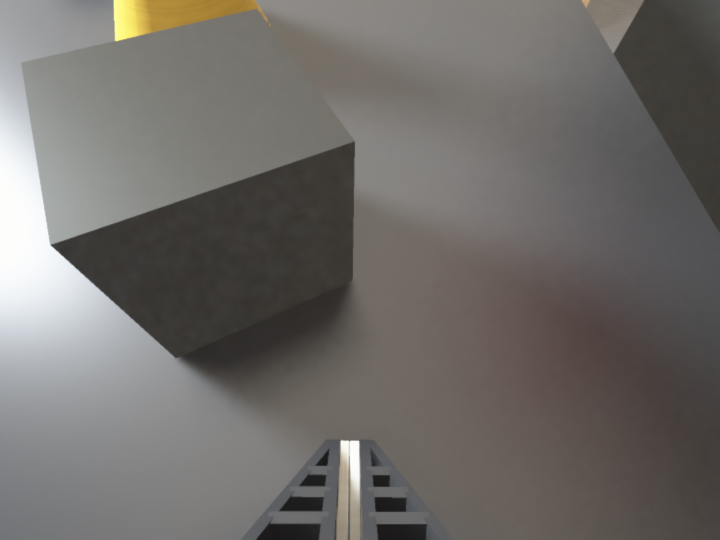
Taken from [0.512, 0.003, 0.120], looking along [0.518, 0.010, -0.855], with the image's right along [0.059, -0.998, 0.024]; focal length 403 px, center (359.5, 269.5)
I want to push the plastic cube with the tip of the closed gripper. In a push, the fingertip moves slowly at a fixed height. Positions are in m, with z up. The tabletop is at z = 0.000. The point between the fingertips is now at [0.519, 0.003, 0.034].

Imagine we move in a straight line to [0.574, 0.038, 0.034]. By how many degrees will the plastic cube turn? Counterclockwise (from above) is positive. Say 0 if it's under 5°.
0

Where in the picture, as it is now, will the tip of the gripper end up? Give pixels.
[234, 232]

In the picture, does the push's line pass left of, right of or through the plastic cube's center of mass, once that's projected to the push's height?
Through it
